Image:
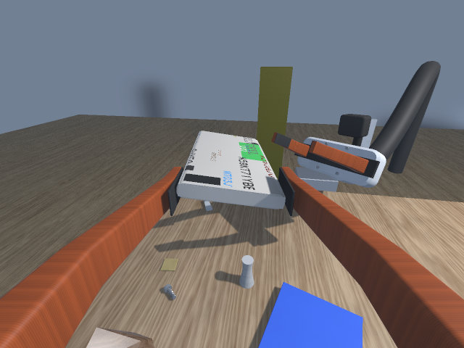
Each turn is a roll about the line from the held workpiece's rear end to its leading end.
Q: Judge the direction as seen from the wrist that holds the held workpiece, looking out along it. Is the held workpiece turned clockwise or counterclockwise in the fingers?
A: clockwise
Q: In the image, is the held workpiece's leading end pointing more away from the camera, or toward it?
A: away
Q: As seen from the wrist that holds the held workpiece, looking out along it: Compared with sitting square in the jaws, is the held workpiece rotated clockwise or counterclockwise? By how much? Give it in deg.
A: 9.4 deg clockwise
